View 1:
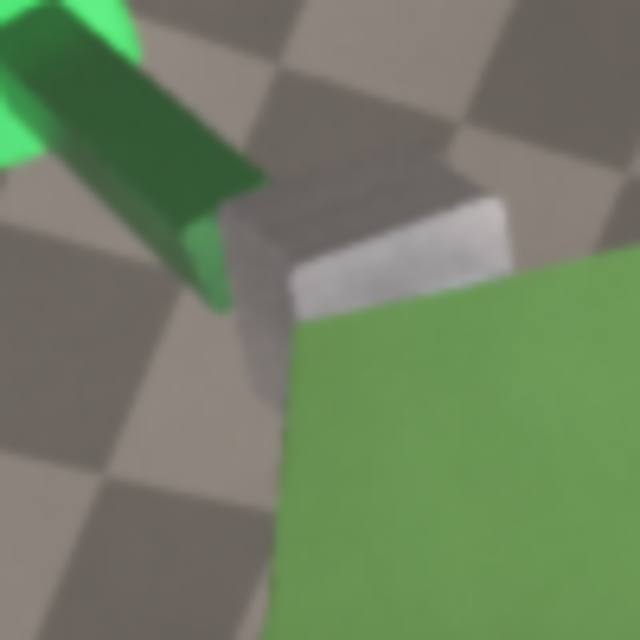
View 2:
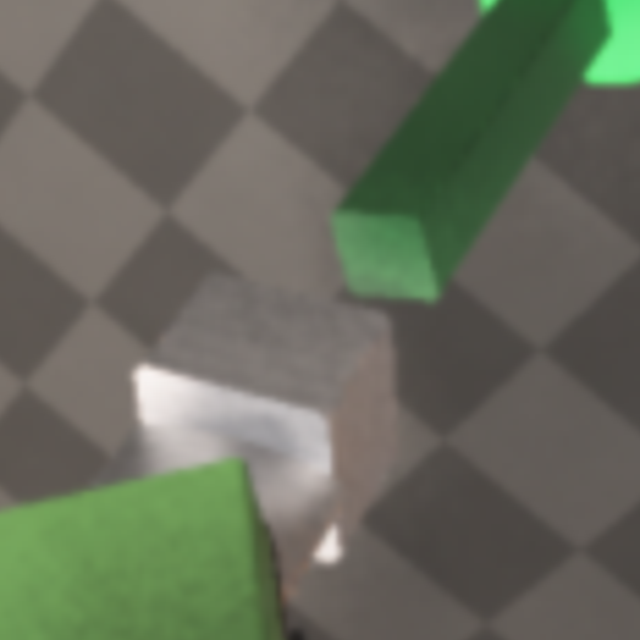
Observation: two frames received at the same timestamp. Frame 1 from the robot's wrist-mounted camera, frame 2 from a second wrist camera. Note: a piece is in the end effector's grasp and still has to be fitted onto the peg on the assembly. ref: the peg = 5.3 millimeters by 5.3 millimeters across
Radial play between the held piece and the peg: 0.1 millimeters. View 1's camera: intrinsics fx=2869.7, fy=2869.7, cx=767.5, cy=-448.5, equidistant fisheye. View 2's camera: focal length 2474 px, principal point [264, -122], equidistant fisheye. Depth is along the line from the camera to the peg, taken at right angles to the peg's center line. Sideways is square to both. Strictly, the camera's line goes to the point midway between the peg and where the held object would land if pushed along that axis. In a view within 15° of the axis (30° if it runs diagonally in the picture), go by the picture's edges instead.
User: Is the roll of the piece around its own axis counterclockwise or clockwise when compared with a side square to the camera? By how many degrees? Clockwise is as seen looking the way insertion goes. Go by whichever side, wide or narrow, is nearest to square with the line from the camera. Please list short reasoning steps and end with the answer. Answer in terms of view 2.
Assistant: Across its leading end, its midline runs from [215, 341] to [397, 387]
Square to the camera, that would run from [221, 309] to [389, 418]
So it's rolled about 28° counterclockwise
=> counterclockwise, 28°
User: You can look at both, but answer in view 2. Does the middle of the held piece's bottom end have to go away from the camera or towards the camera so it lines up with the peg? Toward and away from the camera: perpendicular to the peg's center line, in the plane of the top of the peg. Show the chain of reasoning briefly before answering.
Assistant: View 2: leading end at [305, 364], peg at [383, 256]
View 1: leading end at [332, 264], peg at [245, 247]
Let g be the gap along the axis, d the offset away from view 2's camera, and s the offset to the right in view 2
s ≈ 0.0 mm
In view 2 it looks 6.9 mm out along the axis: 0.7 g + 0.72 d = 6.9
In view 1 it looks 3.5 mm out along the axis: 0.58 g - 0.38 d - 0.72 s = 3.5
Solving: g = 7.5 mm, d = 2.3 mm
=> towards
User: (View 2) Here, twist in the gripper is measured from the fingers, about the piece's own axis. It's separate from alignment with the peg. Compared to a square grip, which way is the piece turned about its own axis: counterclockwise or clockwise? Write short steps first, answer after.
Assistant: Across its leading end, its midline runs from [215, 341] to [397, 387]
Square in the fingers, that would run from [218, 356] to [395, 372]
So it's rolled about 11° clockwise
=> clockwise
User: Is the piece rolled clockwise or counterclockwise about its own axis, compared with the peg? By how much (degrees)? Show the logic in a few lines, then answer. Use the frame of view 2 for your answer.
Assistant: Across its leading end, its midline runs from [215, 341] to [397, 387]
Matched to the peg, that would run from [218, 356] to [395, 372]
So it's rolled about 11° clockwise
=> clockwise, 11°
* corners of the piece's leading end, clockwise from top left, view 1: [211, 200], [415, 130], [446, 324], [250, 397]
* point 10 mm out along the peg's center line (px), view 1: [341, 333]
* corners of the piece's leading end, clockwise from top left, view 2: [206, 266], [393, 310], [401, 459], [223, 413]
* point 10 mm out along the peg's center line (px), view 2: [302, 368]
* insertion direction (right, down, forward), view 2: [0.44, -0.45, 0.77]
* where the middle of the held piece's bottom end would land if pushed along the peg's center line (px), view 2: [365, 281]
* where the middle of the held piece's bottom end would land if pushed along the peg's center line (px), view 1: [260, 203]
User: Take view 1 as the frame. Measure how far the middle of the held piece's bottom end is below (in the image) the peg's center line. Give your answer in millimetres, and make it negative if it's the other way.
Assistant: -2.1
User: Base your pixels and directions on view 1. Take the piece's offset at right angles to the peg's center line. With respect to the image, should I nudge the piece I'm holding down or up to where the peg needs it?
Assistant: down
